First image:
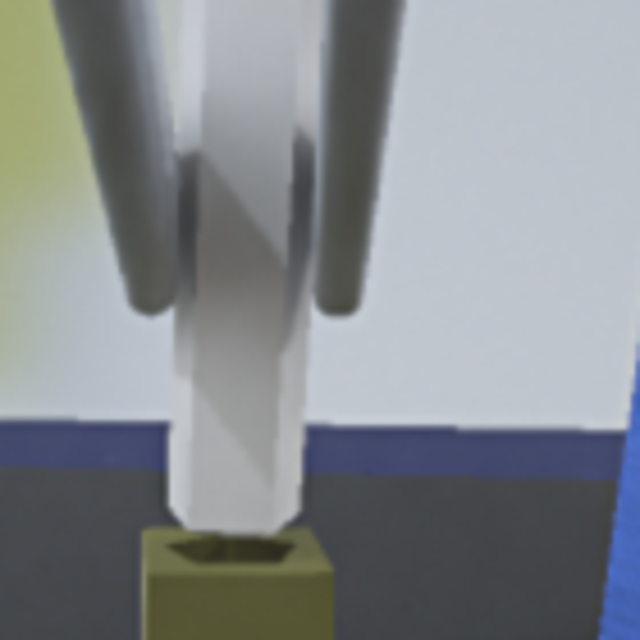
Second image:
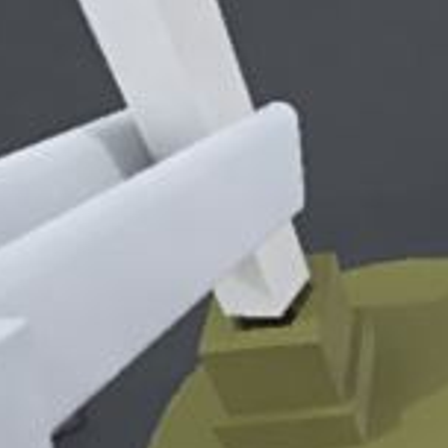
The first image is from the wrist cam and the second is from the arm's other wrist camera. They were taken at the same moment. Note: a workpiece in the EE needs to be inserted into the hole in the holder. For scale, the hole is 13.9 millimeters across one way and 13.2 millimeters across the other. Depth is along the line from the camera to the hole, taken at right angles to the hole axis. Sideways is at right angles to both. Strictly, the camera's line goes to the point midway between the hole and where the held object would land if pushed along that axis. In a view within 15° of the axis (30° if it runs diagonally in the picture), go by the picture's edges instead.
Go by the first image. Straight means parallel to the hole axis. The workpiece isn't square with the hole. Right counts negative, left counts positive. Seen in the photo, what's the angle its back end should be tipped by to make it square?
2°

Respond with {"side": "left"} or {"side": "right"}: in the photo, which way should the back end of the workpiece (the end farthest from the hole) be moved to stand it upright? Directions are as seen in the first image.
{"side": "left"}

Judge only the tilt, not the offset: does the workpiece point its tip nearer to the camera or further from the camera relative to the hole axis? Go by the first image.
Further

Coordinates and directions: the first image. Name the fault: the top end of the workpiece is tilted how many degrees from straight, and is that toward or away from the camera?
4 degrees toward the camera

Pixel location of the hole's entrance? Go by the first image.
(233, 549)

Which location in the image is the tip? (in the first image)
(232, 521)

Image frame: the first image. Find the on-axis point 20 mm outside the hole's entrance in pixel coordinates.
(235, 354)

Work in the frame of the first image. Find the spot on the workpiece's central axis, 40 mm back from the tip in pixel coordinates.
(250, 113)

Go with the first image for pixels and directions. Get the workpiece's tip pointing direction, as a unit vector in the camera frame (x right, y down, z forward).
[-0.03, 0.94, 0.34]

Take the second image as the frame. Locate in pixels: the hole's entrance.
(269, 300)

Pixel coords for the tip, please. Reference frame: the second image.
(264, 288)

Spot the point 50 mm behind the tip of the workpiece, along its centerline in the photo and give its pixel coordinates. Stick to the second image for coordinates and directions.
(167, 45)

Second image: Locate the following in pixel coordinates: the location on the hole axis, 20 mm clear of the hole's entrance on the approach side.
(235, 212)

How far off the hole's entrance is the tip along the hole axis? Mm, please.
3.0 mm

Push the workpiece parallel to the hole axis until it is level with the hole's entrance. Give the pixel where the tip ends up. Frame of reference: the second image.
(268, 300)

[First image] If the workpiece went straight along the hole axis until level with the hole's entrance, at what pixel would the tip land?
(231, 549)
